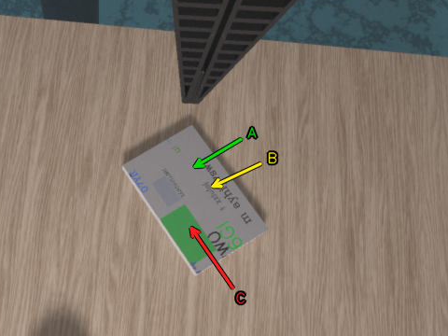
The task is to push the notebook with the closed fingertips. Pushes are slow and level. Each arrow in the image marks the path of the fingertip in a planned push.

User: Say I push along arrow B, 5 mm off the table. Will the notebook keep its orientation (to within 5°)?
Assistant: Yes.
